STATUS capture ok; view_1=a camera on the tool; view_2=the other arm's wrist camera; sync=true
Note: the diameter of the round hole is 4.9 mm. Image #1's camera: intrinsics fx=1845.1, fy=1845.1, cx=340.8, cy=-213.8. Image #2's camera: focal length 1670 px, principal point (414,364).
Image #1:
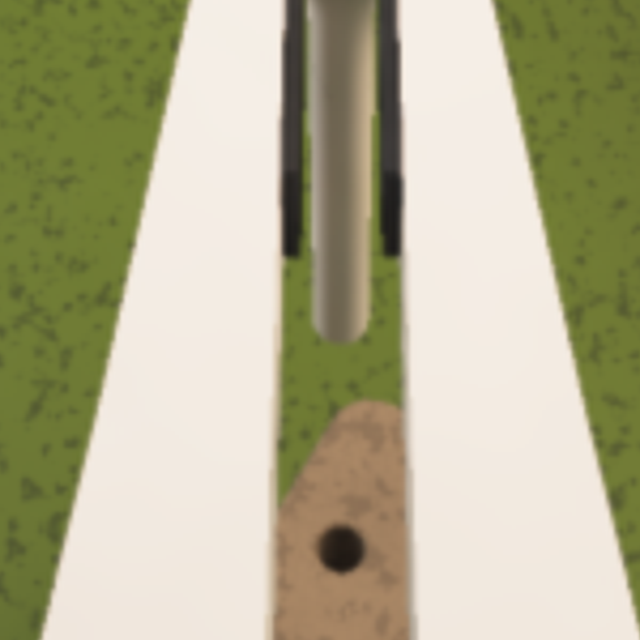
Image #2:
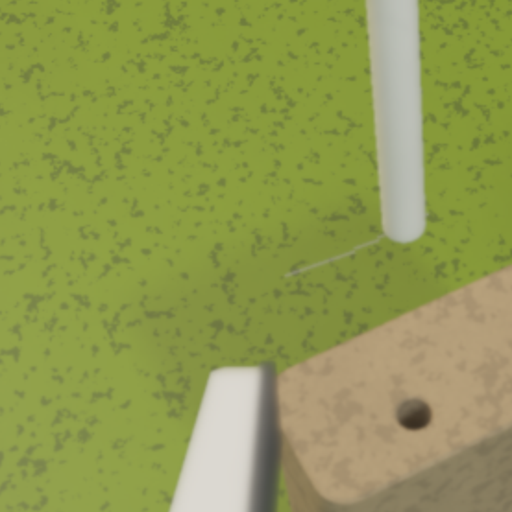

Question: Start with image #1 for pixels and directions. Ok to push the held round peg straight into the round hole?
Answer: Yes. It's lined up and straight, so guide it straight in.
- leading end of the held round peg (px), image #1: (340,319)
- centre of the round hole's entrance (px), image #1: (341,548)
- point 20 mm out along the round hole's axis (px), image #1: (340,455)
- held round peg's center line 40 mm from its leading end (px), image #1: (341,23)
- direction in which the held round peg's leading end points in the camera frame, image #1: [0.00, 0.72, 0.69]
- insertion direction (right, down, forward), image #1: [0.00, 0.72, 0.69]
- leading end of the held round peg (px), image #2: (403,224)
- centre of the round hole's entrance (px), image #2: (414,413)
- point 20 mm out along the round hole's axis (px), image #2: (410,337)
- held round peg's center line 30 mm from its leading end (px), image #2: (394,45)
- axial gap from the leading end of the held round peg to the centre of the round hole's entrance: 45 mm
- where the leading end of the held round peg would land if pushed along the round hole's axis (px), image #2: (414,413)
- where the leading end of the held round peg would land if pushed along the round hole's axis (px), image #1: (341,548)
